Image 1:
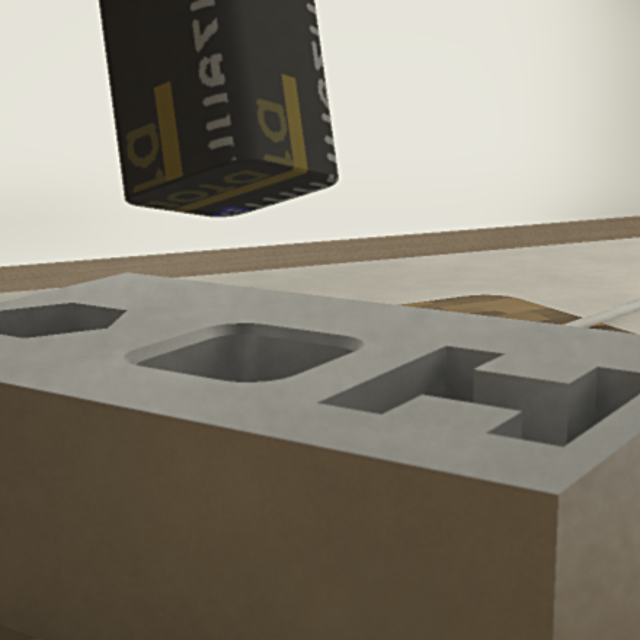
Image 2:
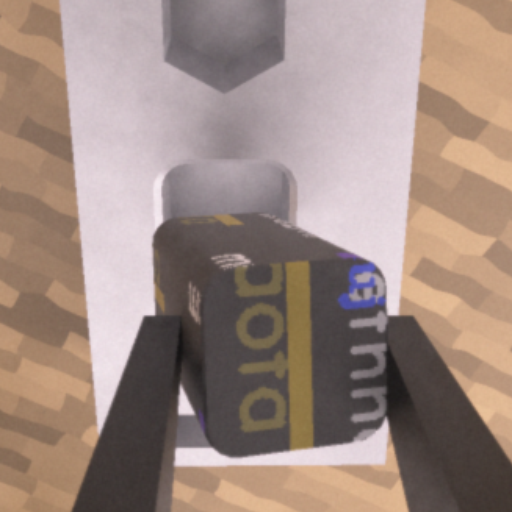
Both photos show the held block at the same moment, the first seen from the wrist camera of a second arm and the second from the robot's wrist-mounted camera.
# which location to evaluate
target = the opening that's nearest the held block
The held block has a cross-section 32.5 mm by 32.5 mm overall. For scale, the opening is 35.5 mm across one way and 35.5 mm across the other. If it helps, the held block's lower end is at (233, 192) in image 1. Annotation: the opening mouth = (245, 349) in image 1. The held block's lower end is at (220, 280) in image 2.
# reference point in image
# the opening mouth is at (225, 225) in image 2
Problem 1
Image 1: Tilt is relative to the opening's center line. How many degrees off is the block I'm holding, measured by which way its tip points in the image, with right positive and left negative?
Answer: 5°
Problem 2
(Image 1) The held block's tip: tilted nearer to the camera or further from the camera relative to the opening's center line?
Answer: nearer
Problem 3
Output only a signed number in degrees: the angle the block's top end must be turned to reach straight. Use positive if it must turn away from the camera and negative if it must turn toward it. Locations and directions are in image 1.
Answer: -21
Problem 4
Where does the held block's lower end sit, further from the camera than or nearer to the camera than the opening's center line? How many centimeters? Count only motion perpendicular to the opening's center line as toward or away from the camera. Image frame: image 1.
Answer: 0.10 cm nearer
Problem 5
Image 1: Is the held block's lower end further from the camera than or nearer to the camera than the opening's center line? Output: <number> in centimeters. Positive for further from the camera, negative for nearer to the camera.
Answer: -0.10
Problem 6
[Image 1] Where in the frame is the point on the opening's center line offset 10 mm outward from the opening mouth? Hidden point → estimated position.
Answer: (243, 300)
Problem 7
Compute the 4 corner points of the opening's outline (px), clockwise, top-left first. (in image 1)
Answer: (117, 358), (232, 322), (368, 341), (261, 383)
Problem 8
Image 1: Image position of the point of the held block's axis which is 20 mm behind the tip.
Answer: (219, 89)
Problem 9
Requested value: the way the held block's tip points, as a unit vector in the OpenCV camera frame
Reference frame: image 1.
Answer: [0.14, 0.99, -0.03]
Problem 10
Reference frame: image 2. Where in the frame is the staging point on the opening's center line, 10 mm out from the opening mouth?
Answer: (225, 241)
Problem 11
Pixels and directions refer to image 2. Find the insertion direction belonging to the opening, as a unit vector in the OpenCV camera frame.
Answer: [0.00, -0.38, 0.92]
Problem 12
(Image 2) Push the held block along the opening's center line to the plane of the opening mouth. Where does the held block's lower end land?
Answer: (221, 225)
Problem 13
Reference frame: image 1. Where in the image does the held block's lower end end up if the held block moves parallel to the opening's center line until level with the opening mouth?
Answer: (241, 351)
